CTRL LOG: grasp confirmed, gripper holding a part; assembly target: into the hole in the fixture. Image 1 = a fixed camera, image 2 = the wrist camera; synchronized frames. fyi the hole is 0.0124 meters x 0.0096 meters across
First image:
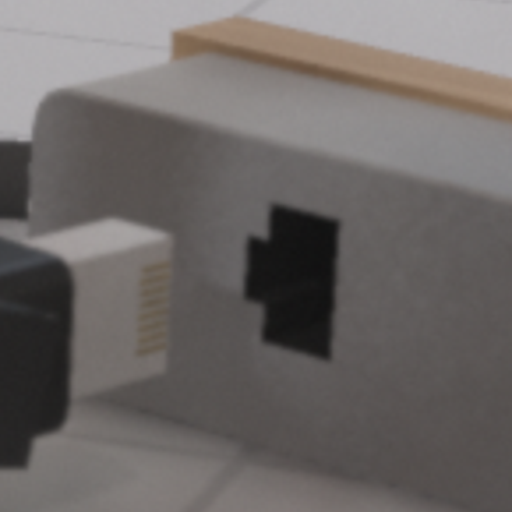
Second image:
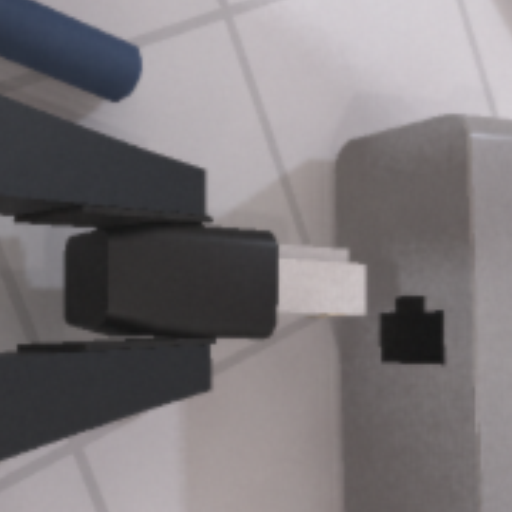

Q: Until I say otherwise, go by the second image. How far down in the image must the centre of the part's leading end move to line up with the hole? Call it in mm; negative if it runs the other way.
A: 7

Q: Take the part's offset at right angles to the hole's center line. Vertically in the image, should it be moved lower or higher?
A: Lower

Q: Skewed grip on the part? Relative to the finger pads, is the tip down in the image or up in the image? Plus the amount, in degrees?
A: Down, 3 degrees

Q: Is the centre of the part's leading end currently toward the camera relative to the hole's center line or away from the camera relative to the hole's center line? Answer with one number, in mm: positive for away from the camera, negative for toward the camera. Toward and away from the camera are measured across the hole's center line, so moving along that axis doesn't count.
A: 0

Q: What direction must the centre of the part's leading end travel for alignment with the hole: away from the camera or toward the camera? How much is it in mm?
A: 0 mm

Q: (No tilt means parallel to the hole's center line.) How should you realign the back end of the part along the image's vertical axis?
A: Tilt it down

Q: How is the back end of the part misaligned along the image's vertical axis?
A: Tilted up

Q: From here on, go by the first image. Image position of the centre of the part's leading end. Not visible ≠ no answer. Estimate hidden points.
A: (141, 294)

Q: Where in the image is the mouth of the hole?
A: (300, 281)

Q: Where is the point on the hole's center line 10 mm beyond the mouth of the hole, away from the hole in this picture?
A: (227, 304)

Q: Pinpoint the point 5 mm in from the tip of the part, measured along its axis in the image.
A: (100, 305)

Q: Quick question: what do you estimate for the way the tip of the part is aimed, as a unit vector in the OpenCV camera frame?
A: [0.63, -0.15, 0.76]

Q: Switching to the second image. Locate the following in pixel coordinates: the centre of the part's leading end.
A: (337, 291)

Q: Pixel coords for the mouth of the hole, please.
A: (410, 337)

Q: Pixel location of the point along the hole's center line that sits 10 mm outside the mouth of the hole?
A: (356, 340)

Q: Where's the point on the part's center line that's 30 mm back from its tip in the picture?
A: (143, 281)

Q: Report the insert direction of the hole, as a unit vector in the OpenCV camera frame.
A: [0.89, -0.02, 0.46]

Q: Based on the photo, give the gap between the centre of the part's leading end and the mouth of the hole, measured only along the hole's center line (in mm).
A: 13 mm

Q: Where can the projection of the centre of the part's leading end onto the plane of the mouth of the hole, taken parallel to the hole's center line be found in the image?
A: (409, 290)

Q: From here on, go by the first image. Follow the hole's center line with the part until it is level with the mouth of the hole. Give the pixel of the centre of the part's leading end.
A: (237, 265)
